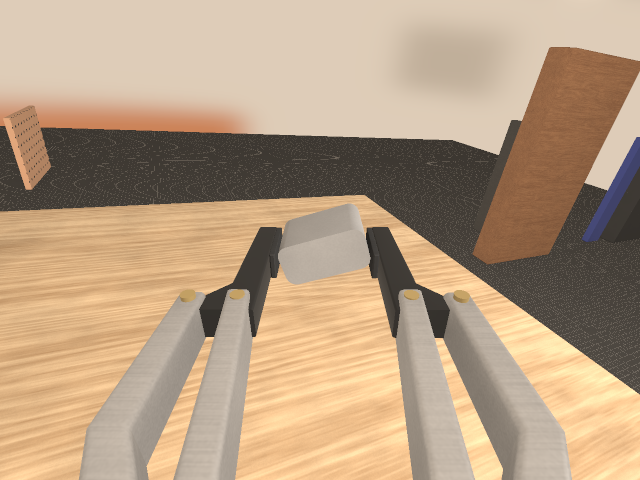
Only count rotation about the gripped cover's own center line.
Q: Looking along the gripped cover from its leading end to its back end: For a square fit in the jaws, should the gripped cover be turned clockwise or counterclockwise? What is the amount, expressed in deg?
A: 17° counterclockwise
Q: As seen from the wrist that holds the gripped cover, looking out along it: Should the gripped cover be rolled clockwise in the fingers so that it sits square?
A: yes
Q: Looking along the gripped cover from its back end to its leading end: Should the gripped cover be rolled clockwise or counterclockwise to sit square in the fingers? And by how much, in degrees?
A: 17° clockwise
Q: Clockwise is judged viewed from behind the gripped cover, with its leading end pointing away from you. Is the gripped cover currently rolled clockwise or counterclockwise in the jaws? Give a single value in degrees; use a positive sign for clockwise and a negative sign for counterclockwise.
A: -17
